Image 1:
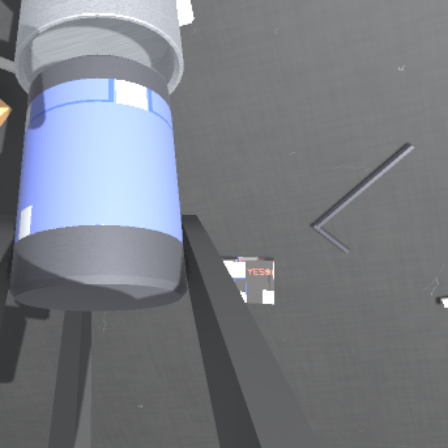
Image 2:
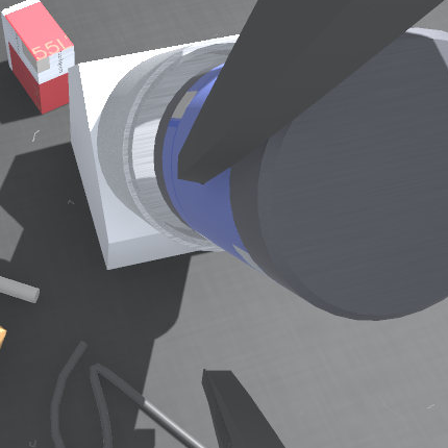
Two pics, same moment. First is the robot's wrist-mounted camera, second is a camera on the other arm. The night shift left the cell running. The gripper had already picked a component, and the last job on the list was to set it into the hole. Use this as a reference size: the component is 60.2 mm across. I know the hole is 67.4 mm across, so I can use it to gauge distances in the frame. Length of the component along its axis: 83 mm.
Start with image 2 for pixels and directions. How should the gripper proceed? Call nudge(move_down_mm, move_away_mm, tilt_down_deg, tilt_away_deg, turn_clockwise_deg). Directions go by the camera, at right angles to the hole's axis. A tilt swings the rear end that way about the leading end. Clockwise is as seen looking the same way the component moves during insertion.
nudge(-0.1, 0.0, 0, 0, 0)
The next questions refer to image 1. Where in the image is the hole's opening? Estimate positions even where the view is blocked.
(99, 74)
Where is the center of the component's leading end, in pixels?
(99, 96)
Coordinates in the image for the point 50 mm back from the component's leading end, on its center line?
(99, 206)
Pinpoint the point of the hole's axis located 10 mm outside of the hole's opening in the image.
(99, 93)
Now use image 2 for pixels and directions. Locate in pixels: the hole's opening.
(226, 149)
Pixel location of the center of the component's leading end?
(239, 152)
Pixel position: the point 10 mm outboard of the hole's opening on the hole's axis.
(237, 151)
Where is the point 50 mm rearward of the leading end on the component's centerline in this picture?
(316, 167)
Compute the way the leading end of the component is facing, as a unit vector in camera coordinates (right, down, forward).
[-0.14, -0.25, 0.96]
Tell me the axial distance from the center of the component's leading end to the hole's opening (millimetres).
11.5 mm
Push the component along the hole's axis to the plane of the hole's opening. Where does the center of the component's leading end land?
(226, 149)
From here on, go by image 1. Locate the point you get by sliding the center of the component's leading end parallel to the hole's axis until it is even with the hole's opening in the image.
(99, 75)
